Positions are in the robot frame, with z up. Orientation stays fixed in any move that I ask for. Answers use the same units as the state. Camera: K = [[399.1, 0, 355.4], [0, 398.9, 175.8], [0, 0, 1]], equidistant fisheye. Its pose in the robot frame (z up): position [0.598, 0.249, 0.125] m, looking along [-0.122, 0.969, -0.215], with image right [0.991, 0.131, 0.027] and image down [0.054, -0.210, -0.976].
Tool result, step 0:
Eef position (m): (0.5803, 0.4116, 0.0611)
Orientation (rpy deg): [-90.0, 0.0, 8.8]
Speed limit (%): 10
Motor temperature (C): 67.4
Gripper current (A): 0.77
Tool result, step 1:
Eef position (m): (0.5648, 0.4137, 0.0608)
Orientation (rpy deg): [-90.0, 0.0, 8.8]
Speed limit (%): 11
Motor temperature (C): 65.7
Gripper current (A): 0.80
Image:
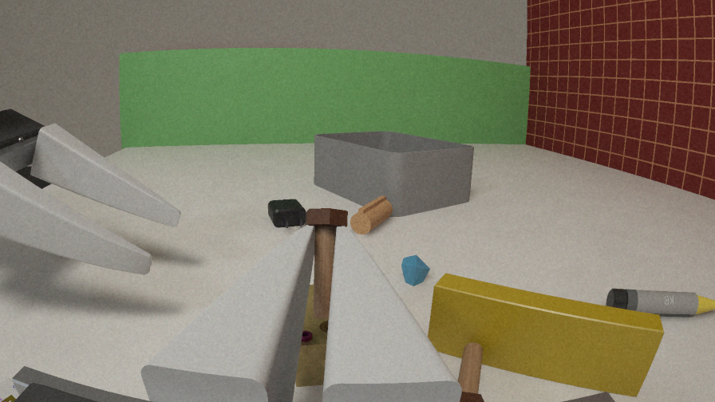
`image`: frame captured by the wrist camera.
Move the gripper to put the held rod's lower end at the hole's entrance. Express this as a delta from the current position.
(0.0031, 0.0009, -0.0053)
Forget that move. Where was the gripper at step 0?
(0.5803, 0.4116, 0.0611)
